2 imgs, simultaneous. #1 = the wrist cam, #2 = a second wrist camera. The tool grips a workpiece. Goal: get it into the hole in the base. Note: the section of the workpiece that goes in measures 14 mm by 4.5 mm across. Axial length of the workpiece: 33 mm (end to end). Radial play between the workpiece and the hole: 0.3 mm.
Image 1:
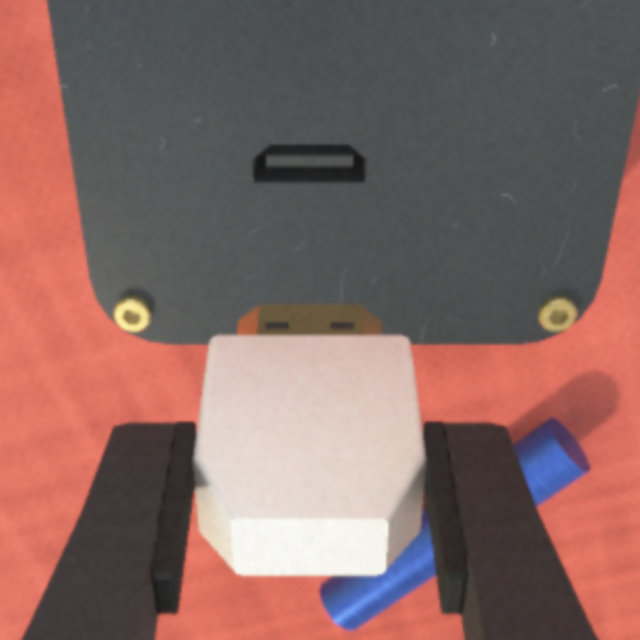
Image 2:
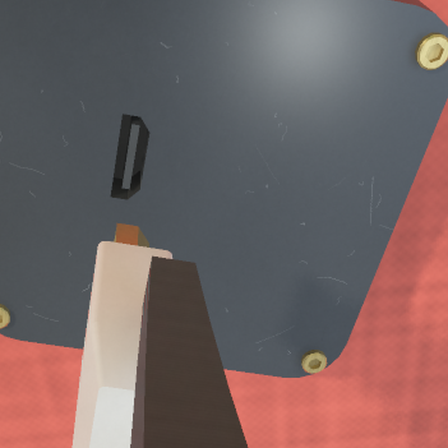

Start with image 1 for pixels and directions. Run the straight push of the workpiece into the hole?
Yes. It's lined up and straight, so push it straight in.
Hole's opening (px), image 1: (309, 163)
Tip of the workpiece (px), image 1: (309, 323)
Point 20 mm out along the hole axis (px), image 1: (309, 233)
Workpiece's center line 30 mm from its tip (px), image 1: (309, 523)
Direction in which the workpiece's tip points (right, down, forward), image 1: [0.00, -0.66, 0.76]
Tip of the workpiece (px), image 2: (126, 274)
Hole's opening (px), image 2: (130, 159)
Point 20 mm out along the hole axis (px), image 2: (128, 209)
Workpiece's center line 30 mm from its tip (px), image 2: (120, 418)
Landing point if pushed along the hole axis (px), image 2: (131, 159)
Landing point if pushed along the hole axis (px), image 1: (309, 163)
